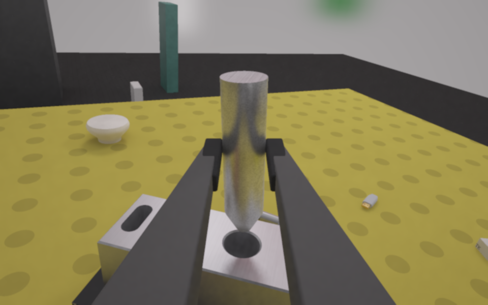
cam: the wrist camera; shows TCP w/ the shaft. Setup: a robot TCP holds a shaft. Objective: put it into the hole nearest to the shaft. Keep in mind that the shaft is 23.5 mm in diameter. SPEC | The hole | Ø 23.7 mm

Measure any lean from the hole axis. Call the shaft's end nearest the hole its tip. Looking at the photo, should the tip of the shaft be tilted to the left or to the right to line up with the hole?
To the left.
